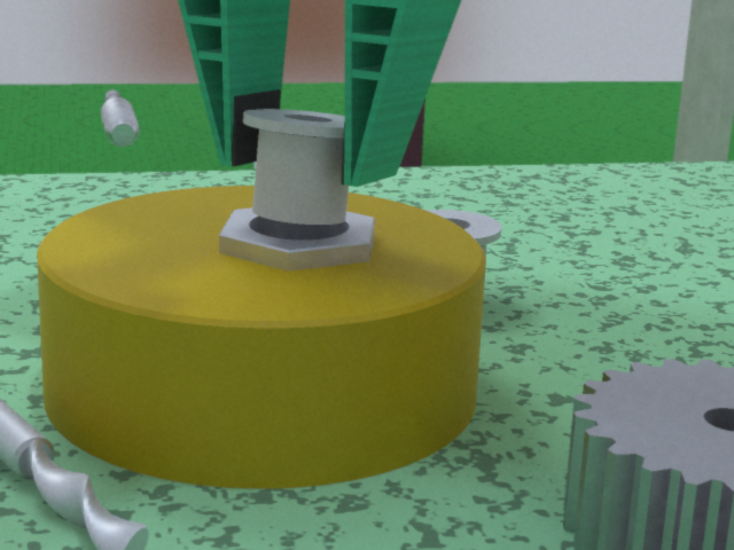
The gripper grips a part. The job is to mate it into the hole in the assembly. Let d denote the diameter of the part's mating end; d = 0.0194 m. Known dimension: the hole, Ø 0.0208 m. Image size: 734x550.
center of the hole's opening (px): (299,224)
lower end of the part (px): (299,215)
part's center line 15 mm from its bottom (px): (305,143)
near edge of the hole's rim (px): (298,240)
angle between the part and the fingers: 3.4 deg
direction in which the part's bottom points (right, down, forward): [-0.10, 0.97, 0.22]
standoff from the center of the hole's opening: 2.2 mm
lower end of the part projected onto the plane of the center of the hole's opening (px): (298,225)
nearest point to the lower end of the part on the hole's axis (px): (299,214)
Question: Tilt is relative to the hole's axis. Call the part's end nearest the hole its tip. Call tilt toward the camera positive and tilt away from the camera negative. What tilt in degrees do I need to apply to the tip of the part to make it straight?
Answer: -6.1°
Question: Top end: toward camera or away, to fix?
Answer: toward
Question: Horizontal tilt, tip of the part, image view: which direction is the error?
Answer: Left
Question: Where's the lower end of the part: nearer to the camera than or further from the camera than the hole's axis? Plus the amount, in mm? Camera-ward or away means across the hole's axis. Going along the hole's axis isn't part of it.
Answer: 0.3 mm nearer
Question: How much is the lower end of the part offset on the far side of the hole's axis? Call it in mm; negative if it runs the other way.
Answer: -0.3
